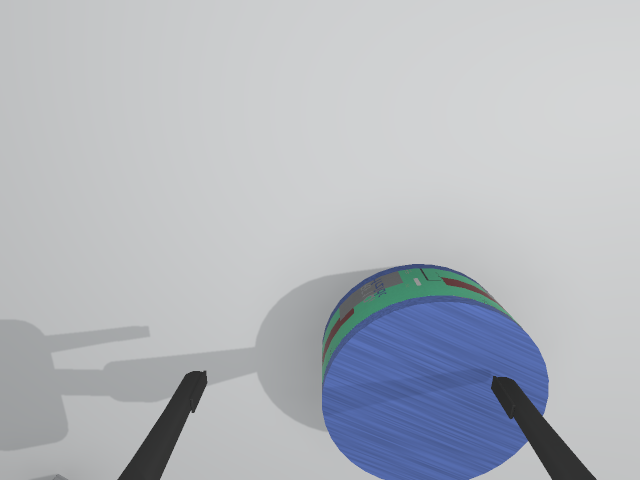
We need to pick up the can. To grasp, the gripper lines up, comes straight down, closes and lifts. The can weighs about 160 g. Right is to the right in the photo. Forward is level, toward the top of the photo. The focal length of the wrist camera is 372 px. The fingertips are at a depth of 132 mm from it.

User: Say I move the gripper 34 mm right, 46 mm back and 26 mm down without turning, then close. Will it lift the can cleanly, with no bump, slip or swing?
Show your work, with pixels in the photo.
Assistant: Open fingertips: [307, 423] and [527, 427]
Their height above the table: 14 mm
Way in: clear.
The fingers overlap it by 21 mm from their tips.
They meet a corner or a slope.
That's too steep for friction to hold.
Answer: No.

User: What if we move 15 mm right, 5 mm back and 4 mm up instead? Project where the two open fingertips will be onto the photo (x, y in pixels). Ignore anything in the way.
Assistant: [246, 397] and [537, 403]

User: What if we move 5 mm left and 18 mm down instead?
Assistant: [208, 346] and [459, 351]
